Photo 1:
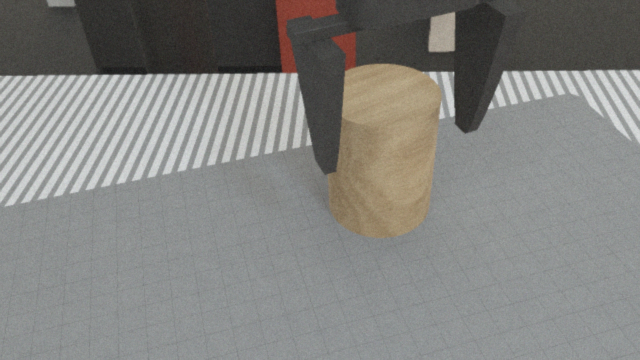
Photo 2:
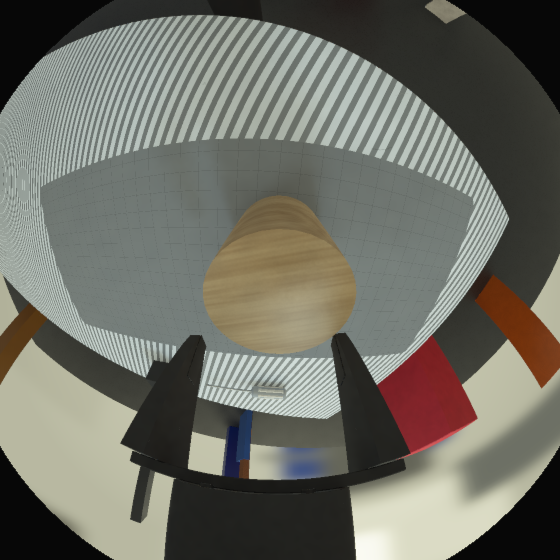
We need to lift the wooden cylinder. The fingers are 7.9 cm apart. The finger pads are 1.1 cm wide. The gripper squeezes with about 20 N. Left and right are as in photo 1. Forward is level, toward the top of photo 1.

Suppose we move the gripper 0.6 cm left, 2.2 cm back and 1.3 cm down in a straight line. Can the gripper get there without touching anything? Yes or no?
Yes
